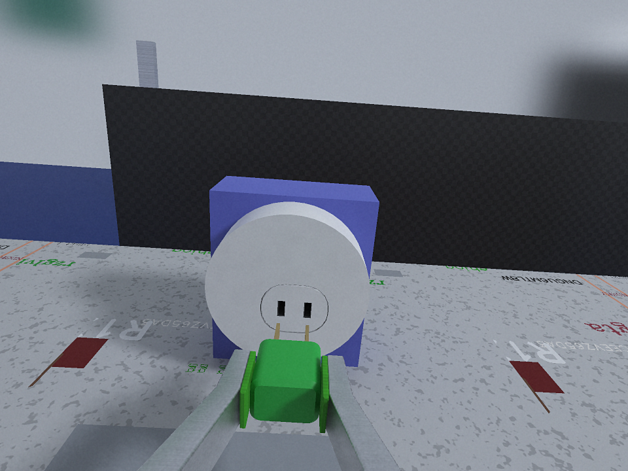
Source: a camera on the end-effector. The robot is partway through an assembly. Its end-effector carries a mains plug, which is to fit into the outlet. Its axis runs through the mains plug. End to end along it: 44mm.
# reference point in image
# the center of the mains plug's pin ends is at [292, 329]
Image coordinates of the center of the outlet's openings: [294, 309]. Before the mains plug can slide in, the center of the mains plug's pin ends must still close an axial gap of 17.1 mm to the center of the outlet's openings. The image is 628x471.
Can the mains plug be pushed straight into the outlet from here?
Yes. It's lined up and straight, so slide it straight in.
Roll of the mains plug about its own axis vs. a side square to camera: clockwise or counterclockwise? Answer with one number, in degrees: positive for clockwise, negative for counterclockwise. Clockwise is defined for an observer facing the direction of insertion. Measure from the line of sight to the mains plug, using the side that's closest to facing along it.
-2.3
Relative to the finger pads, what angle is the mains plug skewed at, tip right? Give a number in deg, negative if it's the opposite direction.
0.0
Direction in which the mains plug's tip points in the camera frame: [0.01, -0.33, 0.94]
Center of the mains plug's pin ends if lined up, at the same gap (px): [292, 329]
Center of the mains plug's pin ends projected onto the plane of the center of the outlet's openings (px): [294, 309]
